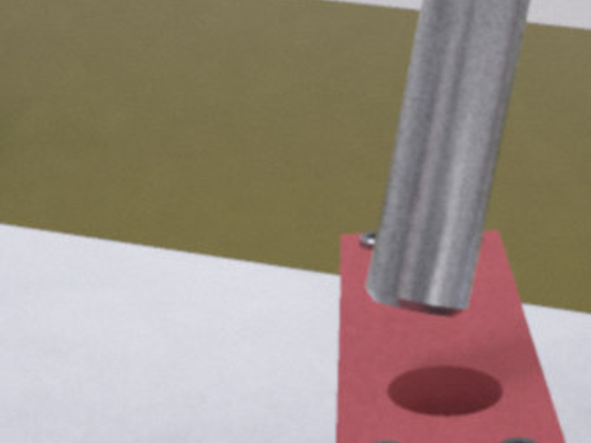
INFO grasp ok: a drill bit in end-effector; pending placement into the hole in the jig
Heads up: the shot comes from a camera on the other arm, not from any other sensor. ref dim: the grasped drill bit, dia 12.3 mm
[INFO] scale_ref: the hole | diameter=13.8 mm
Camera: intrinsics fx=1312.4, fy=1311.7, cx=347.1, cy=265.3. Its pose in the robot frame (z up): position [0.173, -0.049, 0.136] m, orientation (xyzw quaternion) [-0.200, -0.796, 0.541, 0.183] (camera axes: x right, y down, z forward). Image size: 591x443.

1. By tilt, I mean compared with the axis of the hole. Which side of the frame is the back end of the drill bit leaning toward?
Right
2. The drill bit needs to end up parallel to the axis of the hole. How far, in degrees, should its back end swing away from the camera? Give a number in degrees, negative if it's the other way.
-17
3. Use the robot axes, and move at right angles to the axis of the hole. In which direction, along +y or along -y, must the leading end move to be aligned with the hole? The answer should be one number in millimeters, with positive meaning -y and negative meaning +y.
-3.5
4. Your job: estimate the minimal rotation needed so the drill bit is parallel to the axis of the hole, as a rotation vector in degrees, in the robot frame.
[-7, 19, 2]
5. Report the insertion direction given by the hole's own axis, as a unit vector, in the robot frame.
[-0.09, 0.05, -0.99]
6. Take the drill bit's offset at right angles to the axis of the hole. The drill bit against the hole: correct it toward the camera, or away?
toward the camera
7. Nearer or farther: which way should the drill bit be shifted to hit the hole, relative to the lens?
Nearer
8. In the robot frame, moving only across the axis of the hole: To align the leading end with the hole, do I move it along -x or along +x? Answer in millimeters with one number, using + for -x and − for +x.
1.9
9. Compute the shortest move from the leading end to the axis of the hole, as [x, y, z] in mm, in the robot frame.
[-1.9, 3.5, 0.4]
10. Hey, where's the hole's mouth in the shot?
(444, 390)
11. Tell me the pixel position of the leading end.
(414, 307)
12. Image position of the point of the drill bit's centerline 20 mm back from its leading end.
(448, 141)
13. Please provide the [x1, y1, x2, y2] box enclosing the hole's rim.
[387, 365, 503, 416]
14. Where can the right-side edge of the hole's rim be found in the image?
(503, 390)
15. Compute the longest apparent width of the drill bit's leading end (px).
83
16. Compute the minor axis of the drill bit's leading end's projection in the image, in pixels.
7
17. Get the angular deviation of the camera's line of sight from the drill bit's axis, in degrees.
85
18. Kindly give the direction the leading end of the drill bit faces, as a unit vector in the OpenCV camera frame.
[-0.19, 0.98, 0.07]
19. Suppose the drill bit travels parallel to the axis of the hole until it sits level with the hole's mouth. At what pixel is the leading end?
(415, 383)
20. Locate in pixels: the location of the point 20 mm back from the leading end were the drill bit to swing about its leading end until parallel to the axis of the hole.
(412, 143)
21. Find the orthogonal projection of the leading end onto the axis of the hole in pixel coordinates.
(444, 313)
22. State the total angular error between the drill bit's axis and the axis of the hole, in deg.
21
